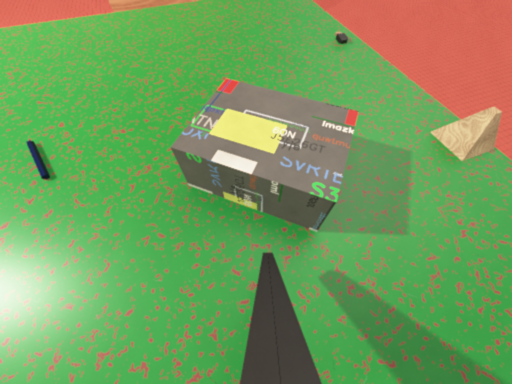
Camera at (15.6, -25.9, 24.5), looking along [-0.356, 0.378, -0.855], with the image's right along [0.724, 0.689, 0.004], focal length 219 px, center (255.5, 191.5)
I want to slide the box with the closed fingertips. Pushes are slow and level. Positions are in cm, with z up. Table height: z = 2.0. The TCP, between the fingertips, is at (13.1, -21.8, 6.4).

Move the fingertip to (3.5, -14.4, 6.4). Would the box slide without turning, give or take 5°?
No.
